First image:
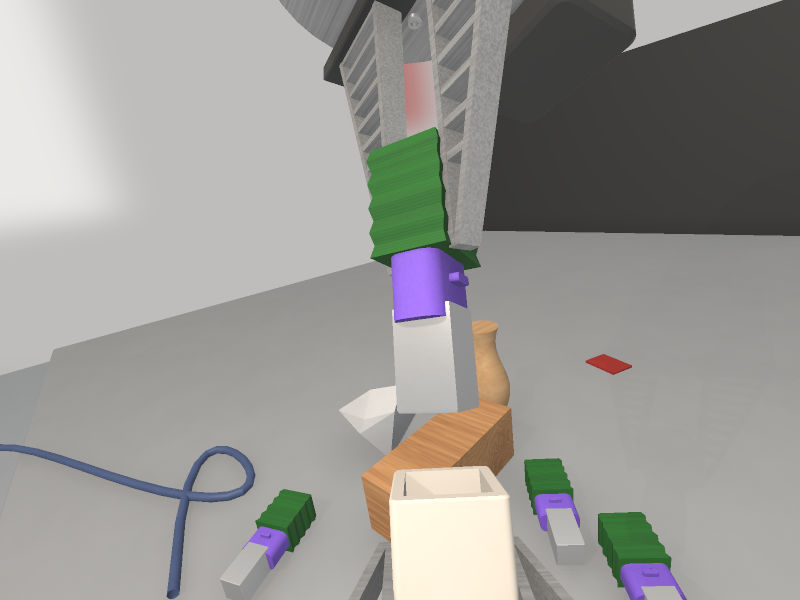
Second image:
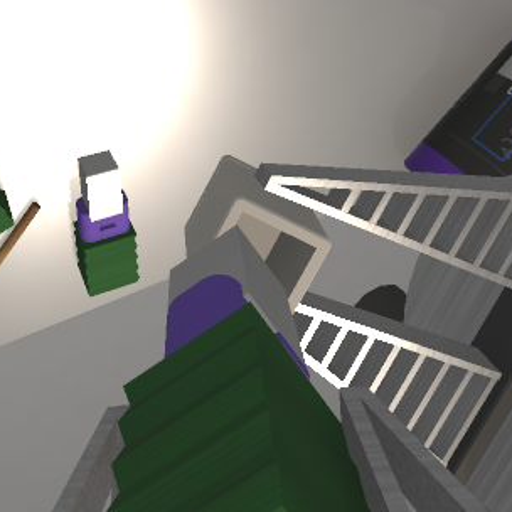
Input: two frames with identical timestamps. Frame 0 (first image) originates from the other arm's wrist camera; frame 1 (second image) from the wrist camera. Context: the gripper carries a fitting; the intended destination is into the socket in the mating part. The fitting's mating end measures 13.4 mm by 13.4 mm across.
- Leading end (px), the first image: x=439, y=410
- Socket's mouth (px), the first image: x=444, y=480
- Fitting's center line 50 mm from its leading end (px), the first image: x=424, y=195
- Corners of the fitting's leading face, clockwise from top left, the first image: x=399, y=413, x=425, y=408, x=477, y=407, x=457, y=412
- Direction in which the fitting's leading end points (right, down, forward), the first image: [0.05, 0.98, -0.21]
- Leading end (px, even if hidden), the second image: x=227, y=277
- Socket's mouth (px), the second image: x=260, y=265
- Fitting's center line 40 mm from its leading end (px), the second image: x=249, y=468
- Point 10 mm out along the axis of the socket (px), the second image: x=269, y=295
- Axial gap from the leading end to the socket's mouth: 11.9 mm
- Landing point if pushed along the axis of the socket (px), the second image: x=220, y=243
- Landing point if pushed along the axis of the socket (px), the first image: x=443, y=469
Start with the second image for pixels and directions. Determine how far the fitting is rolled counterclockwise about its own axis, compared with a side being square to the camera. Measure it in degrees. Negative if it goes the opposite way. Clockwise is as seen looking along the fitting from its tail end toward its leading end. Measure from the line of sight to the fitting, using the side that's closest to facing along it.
29
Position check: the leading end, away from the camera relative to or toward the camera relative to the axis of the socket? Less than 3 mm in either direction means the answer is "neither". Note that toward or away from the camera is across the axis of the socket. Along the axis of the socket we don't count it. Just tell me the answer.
Toward
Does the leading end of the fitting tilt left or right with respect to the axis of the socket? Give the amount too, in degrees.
Right, 2°
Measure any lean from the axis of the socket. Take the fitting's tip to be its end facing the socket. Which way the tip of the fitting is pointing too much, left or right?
It points too much to the right.
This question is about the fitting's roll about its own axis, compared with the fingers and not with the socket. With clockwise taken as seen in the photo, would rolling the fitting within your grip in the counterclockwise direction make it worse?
Yes
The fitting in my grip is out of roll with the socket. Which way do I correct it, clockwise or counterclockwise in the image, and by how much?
Counterclockwise, by 27°.
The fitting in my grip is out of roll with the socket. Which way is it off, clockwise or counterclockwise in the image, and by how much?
Clockwise, by 27°.
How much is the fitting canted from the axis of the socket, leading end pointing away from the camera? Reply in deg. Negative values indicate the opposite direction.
2
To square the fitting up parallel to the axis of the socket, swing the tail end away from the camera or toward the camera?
Away
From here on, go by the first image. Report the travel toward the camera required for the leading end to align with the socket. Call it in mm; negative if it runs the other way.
8.4
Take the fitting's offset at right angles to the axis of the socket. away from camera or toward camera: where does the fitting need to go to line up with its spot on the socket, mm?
toward camera, 8.4 mm
